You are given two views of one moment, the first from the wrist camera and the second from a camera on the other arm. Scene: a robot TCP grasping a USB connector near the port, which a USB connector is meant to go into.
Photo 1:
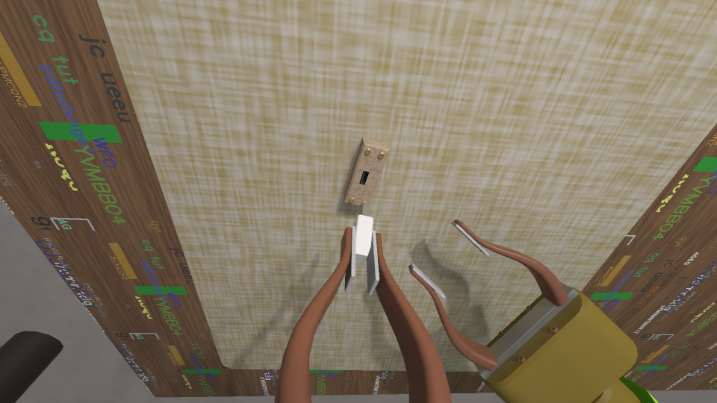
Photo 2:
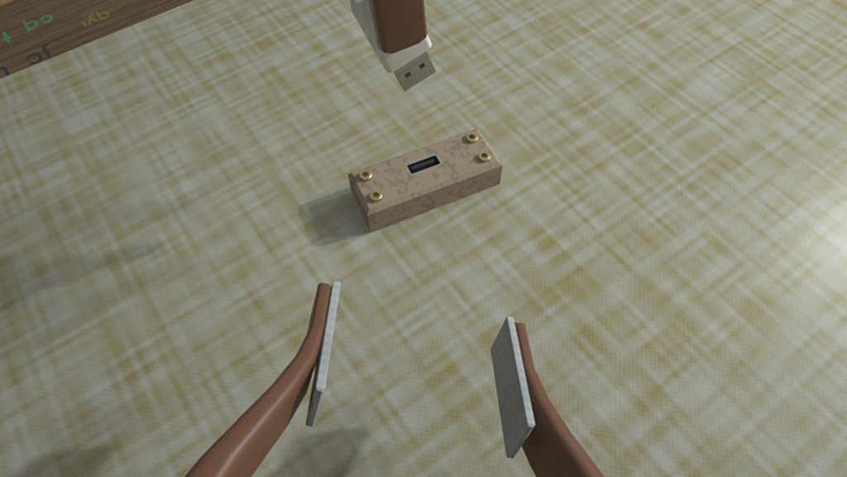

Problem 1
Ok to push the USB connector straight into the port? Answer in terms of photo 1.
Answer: Not yet. Swing the USB connector's rear end 9 degrees right and 16 degrees closer to the camera, pivoting on its leading end. Shift the USB connector 1.6 mm right. Then guide it straight in.
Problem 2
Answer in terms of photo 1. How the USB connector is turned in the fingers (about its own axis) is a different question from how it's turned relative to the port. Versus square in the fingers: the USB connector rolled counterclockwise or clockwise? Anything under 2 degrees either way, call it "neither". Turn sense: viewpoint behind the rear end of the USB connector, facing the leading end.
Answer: neither
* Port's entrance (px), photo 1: (364, 178)
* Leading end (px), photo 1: (364, 207)
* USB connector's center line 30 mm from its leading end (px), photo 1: (359, 247)
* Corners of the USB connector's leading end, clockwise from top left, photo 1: (363, 201), (370, 203), (365, 213), (358, 212)
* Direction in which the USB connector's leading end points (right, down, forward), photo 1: [0.09, -0.75, 0.65]
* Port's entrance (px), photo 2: (423, 164)
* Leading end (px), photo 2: (417, 77)
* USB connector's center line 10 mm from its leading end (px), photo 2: (407, 56)
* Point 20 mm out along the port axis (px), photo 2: (422, 128)
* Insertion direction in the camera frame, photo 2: [0.02, 0.53, 0.85]
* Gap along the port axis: 42.3 mm
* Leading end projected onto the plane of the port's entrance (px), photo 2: (420, 162)
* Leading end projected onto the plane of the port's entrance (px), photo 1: (362, 178)
